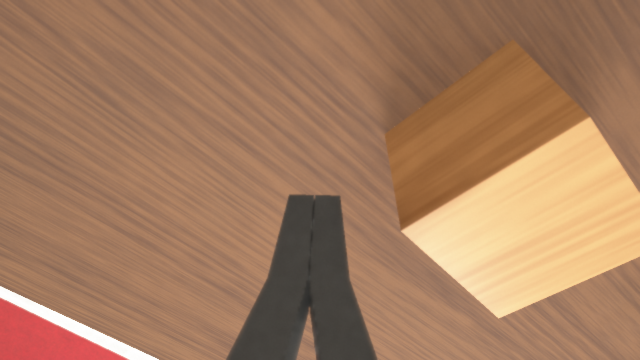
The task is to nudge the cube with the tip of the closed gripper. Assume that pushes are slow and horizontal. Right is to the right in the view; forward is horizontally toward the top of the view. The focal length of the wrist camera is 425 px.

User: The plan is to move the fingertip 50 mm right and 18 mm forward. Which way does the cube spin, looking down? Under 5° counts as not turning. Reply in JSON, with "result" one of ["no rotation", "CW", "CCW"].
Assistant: {"result": "CW"}

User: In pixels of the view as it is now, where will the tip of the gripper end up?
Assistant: (516, 159)

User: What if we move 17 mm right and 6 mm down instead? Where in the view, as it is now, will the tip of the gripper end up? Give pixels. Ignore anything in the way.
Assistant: (376, 198)

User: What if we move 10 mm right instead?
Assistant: (351, 212)

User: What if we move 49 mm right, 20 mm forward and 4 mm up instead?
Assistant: (519, 162)

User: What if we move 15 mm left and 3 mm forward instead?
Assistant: (259, 200)

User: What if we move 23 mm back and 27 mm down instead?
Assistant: (318, 211)

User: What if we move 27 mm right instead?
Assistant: (412, 213)
